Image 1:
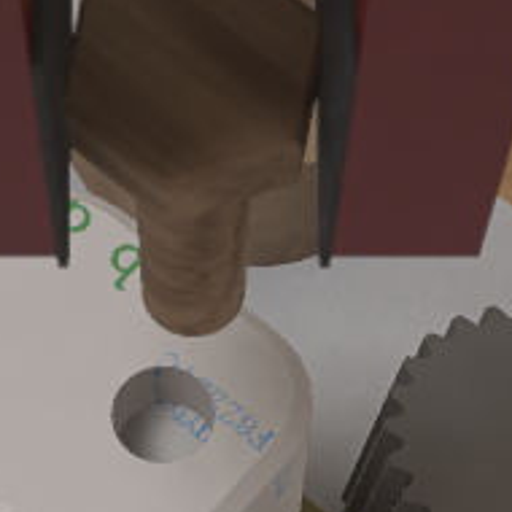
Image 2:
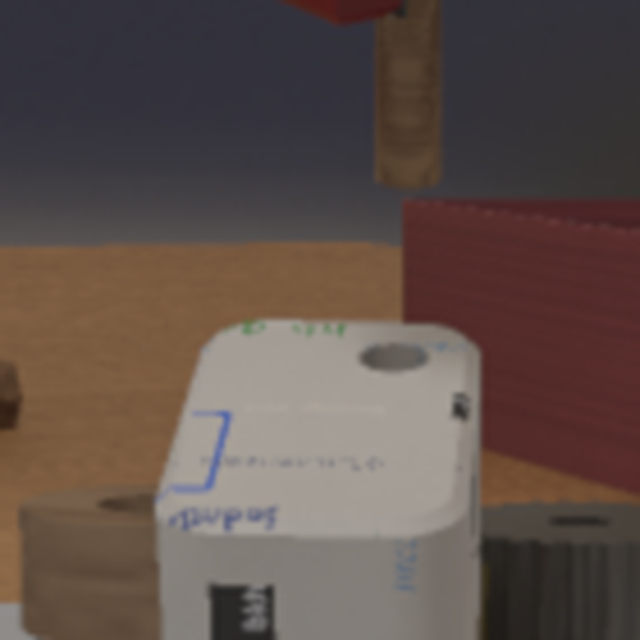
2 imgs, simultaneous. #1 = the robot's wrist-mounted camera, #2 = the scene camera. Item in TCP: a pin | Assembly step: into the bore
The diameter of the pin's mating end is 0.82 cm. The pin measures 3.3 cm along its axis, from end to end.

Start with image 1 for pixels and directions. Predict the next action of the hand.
Shift the pin 2.9 mm left. Then slide it straight in.
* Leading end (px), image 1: [193, 288]
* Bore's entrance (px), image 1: [163, 414]
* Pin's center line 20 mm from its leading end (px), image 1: [193, 159]
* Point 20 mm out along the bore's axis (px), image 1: [157, 316]
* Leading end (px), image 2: [407, 178]
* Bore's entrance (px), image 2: [394, 357]
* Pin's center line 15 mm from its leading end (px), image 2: [408, 64]
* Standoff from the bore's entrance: 23.9 mm
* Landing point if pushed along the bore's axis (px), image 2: [409, 351]
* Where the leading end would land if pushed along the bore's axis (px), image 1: [195, 409]

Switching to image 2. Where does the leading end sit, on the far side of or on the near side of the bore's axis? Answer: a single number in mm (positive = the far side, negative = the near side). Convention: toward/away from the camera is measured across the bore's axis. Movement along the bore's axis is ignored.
2.1

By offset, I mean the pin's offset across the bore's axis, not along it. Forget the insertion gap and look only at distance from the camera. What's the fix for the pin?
Move it toward the camera.
